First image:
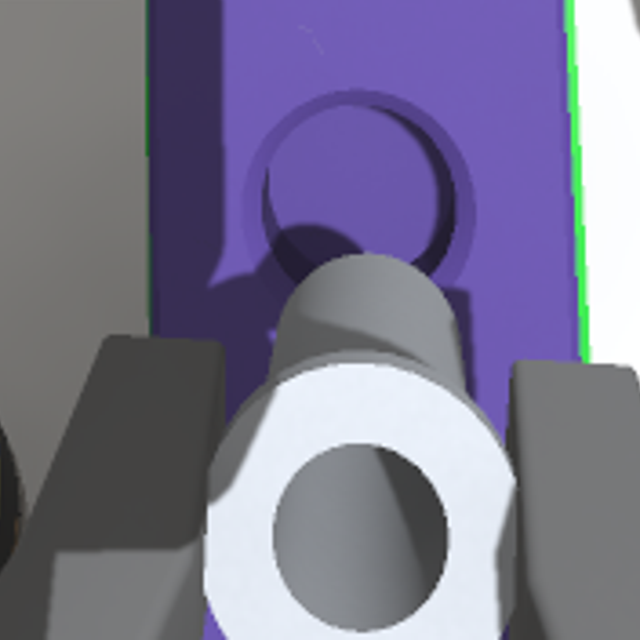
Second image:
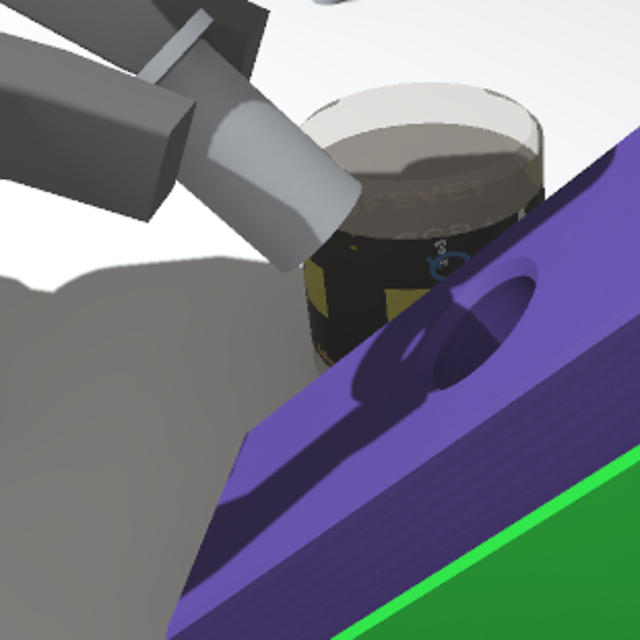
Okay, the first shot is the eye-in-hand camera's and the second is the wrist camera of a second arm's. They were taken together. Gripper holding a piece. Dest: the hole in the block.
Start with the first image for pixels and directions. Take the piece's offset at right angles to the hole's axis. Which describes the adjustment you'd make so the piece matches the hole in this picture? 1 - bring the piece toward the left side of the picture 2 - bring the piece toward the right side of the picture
1
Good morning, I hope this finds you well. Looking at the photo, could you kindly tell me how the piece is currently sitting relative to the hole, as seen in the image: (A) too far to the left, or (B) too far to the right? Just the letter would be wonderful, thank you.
B
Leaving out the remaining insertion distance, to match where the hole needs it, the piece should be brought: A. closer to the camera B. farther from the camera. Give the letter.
A
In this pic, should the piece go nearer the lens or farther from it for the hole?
Nearer
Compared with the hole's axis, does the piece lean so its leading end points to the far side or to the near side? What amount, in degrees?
0.2° to the near side
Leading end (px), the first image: (367, 350)
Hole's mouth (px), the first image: (358, 211)
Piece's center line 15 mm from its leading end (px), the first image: (364, 435)
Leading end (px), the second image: (321, 227)
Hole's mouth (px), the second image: (474, 323)
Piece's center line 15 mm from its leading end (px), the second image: (231, 146)
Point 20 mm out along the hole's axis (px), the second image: (362, 221)
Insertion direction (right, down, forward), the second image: [0.71, 0.67, 0.22]
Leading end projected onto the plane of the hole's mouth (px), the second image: (451, 344)
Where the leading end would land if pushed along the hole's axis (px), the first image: (371, 255)
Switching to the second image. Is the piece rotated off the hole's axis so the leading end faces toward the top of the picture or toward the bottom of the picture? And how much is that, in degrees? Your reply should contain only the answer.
0.1° up
